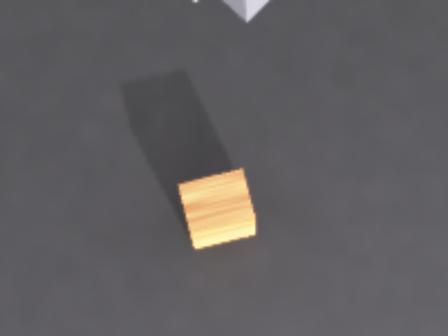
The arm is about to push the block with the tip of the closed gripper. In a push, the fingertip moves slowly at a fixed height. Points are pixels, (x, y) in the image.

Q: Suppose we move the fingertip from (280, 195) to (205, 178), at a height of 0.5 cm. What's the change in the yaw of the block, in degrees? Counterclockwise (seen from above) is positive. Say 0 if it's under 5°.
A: 54

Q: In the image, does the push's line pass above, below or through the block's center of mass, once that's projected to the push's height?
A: Above it

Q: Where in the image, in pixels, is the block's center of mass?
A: (218, 209)

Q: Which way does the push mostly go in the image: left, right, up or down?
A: left
